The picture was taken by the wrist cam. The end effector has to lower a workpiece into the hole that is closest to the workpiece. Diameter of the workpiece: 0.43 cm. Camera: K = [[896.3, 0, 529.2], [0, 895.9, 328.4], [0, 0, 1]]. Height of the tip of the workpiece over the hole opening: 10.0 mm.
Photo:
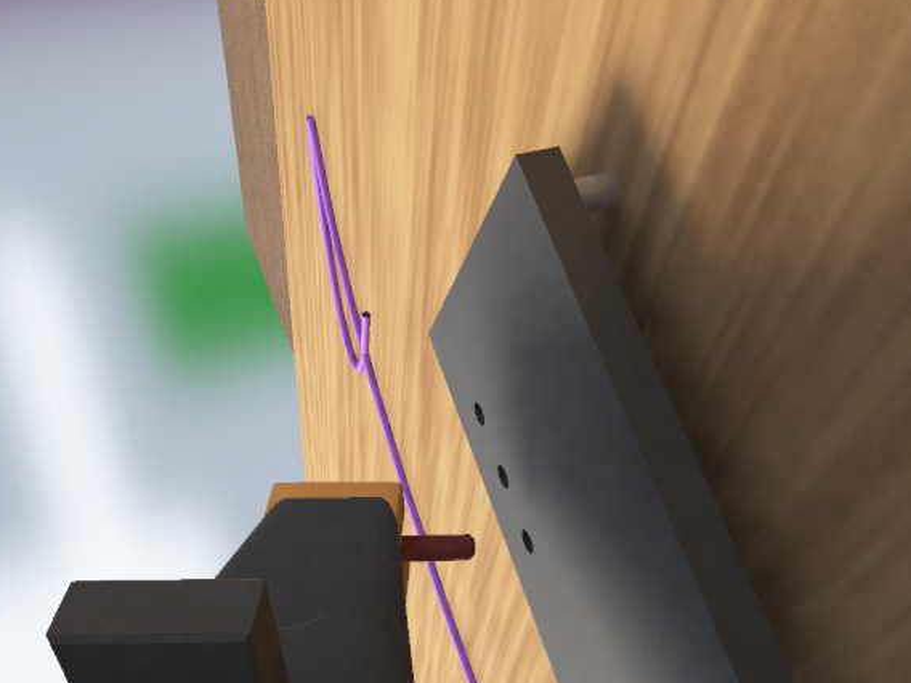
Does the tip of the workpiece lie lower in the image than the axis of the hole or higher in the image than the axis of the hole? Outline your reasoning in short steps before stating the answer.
Tip at (474, 547), hole at (527, 541)
Gap along the axis ≈ 10.0 mm
Pushed straight in, it lands at (527, 527)
Its miss has a component of 13.7 px toward the top of the picture
Scale that way ≈ 5.91 px/mm
Offset = 13.7 / 5.91 = 2.3 mm
=> higher

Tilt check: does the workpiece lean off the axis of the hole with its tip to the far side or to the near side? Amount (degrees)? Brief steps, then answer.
If it were straight, the workpiece would be seen about 75° from end-on
It's seen about 80° from end-on
Its tail end leans 80 - 75 = 5° to the far side, so its tip points to the near side
=> near side, 5°

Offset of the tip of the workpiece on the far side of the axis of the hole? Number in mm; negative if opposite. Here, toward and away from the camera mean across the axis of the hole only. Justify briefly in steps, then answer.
Tip at (474, 547), hole at (527, 541)
Gap along the axis ≈ 10.0 mm
Pushed straight in, it lands at (527, 527)
Its miss has a component of 5.0 px to the near side
Scale that way ≈ 1.81 px/mm
Offset = 5.0 / 1.81 = 2.8 mm
=> -2.8

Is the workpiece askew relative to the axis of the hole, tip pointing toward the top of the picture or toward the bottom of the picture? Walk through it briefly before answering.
Tip at (474, 547)
10 mm back along its center line: (414, 548)
If it were straight, that would be at (418, 568)
The difference has a component of 19.8 px toward the top of the picture
At about 6.21 px/mm, that's 19.8 / 6.21 = 3.2 mm
Its tail end leans asin(3.2 / 10) = 19° that way, so its tip points toward the bottom of the picture
=> down
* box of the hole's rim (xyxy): [521, 529, 533, 554]
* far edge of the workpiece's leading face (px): (472, 547)
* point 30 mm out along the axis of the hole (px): (361, 605)
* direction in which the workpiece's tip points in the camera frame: [0.97, 0.03, 0.23]
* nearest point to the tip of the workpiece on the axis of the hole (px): (474, 561)
